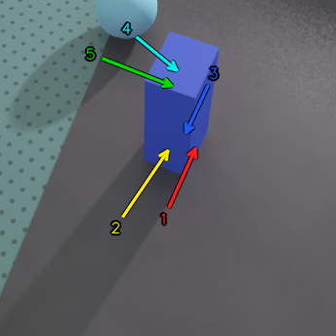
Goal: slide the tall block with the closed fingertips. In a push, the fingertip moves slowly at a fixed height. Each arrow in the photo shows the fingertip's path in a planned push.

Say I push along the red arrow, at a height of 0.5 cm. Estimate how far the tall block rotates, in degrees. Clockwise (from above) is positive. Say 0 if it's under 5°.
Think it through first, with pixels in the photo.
The push goes from (169, 206) to (195, 149).
In the photo, it goes mostly up.
The center of mass is at (179, 107). Projected to the push's height, it's at (176, 140).
The push's line passes right of the center of mass.
Pushing up, right of the center of mass, turns it counterclockwise.
Answer: -38
